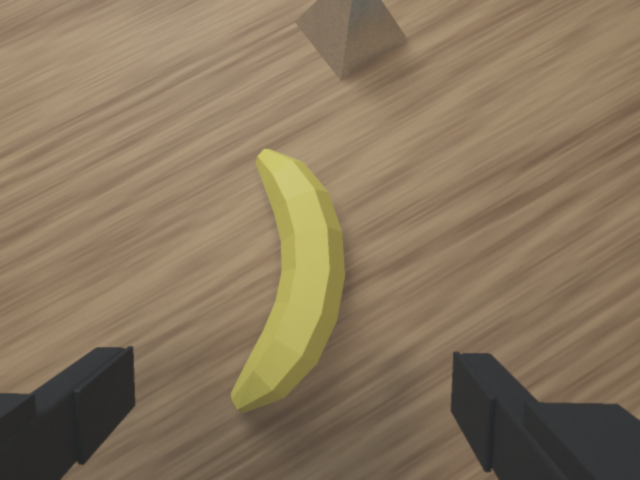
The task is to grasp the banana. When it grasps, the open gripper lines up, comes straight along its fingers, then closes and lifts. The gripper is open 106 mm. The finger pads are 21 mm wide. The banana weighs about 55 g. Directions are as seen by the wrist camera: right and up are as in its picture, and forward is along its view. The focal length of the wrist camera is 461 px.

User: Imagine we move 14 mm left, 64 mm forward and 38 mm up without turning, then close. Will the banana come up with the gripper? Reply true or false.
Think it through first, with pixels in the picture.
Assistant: Open fingertips: (160, 255) and (384, 258)
Their height above the table: 12 mm
Way in: clear.
The fingers overlap it by 18 mm from their tips.
Width at the pads: 30 mm
Once gripped, the pads press on it about 5° from head-on.
Weight: about 55 g
Center of mass: (297, 272)
The pads can hold that.
Answer: true

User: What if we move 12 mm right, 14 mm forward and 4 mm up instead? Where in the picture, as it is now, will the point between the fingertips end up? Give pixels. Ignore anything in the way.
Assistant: (328, 355)
